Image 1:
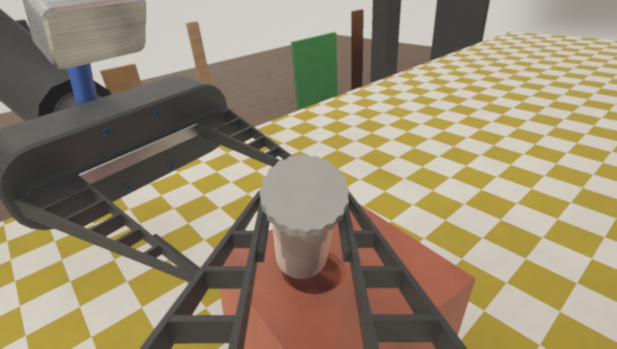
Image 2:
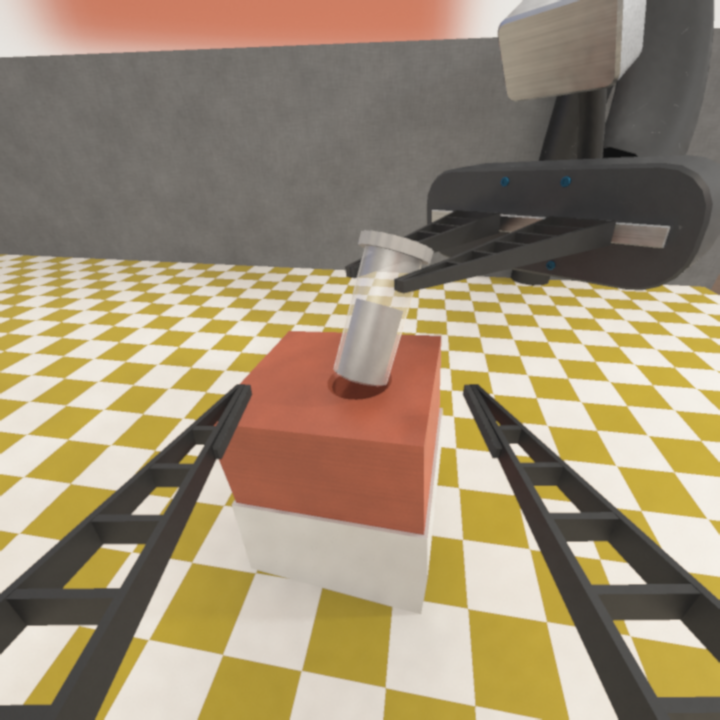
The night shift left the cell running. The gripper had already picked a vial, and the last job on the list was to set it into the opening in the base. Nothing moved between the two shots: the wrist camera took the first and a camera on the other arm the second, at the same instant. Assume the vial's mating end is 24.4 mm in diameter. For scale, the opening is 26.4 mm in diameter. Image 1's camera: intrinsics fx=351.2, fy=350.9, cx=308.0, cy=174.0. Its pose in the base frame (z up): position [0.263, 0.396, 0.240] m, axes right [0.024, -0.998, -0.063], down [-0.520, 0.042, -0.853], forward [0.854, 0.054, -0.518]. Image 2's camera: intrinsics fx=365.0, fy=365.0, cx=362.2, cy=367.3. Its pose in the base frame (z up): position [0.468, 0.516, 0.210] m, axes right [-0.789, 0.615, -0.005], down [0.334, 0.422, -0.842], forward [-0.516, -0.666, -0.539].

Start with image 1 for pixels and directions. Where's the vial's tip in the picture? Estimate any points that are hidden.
x=301, y=254
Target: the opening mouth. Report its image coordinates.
x=313, y=269
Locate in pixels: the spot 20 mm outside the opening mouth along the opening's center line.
x=314, y=236
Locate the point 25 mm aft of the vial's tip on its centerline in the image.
x=302, y=232
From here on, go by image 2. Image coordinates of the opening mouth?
x=359, y=380
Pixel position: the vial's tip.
x=359, y=377
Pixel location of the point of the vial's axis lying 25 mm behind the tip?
x=375, y=322
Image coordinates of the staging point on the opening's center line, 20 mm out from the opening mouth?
x=355, y=342
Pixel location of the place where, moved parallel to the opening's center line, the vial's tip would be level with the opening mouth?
x=361, y=388
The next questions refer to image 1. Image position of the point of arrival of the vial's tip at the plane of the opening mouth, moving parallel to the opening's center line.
x=301, y=264
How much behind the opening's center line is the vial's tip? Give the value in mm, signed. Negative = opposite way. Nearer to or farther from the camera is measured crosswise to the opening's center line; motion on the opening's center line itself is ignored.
3.8
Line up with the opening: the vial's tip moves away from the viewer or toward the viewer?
Toward
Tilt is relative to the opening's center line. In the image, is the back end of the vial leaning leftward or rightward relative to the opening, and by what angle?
Rightward, 2°
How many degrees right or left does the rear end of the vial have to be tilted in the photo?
2° left.
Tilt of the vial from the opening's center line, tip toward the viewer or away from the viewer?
Away
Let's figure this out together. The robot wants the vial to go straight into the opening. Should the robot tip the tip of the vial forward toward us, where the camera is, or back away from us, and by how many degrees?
Forward toward us, 28 degrees.
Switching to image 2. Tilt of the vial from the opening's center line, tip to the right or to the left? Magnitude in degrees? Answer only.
21 degrees left
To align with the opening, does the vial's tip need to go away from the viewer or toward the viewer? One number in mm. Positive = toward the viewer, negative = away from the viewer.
-7.1
